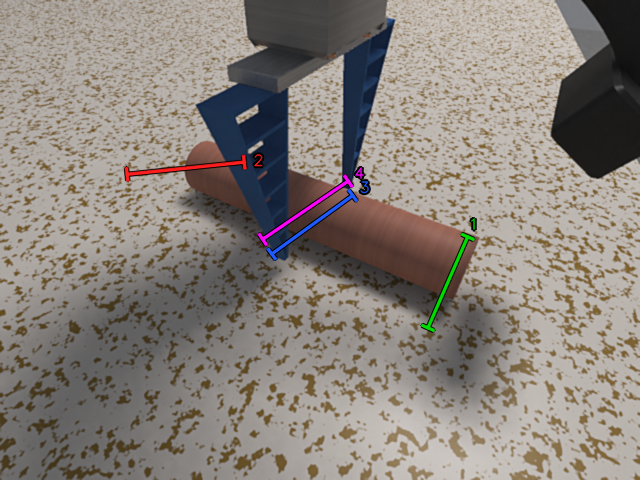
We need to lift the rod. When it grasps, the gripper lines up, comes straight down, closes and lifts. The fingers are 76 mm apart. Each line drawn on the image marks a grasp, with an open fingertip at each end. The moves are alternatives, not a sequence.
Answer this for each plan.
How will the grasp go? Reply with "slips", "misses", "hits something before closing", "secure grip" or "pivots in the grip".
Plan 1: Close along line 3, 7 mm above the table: secure grip
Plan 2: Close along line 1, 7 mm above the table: secure grip
